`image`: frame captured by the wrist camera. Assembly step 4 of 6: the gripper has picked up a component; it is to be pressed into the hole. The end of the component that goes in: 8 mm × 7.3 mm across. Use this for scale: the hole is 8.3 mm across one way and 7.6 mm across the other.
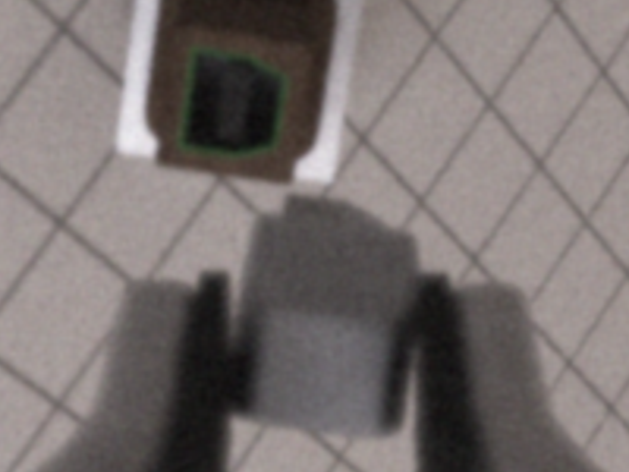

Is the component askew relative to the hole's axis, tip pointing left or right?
right
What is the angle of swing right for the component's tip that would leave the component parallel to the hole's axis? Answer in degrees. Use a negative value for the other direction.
-1.5
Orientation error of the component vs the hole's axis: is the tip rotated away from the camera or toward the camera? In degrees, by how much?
6.8° away
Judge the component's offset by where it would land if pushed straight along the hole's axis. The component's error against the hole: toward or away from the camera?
Away
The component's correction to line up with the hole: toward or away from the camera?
Toward
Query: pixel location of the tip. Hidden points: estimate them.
(329, 253)
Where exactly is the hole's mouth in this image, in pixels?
(233, 105)
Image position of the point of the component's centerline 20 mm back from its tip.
(324, 327)
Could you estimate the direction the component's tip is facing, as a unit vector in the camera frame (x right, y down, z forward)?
[0.01, -0.18, 0.98]
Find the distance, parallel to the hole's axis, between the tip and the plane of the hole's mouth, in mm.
27.5 mm
